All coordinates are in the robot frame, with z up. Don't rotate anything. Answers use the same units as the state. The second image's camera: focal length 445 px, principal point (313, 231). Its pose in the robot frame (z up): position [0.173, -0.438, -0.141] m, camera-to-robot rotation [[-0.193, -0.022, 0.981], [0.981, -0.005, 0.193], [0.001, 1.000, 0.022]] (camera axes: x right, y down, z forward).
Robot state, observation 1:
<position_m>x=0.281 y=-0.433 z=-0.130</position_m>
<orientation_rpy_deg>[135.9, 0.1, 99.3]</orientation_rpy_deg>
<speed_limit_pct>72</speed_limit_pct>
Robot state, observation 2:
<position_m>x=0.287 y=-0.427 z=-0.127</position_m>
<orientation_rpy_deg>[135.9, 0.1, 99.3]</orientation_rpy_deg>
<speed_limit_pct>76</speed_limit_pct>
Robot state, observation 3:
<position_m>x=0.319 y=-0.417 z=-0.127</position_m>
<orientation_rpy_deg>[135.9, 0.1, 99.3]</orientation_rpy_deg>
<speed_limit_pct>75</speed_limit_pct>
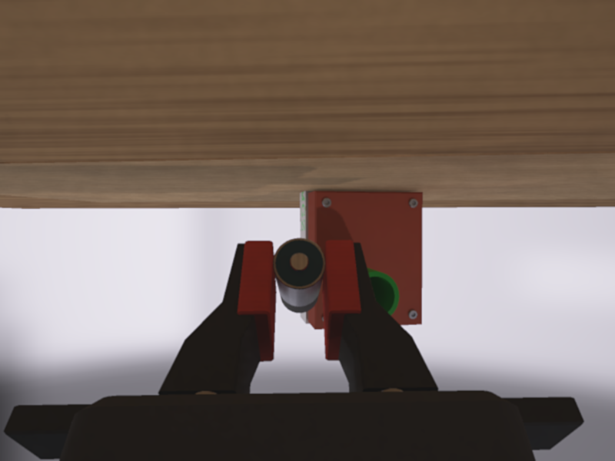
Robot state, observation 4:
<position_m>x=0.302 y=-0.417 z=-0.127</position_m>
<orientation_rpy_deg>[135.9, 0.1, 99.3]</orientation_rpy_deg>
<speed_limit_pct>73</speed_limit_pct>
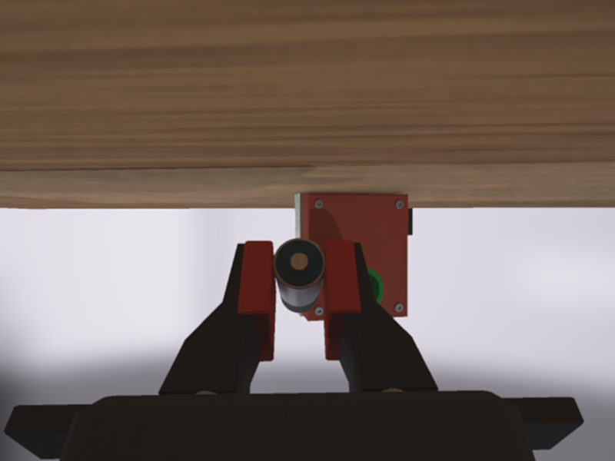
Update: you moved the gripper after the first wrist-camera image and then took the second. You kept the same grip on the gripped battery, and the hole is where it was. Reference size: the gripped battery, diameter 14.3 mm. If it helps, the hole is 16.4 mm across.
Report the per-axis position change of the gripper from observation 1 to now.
x=0.021 y=0.016 z=0.003

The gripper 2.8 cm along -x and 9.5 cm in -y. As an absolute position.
x=0.274 y=-0.512 z=-0.127
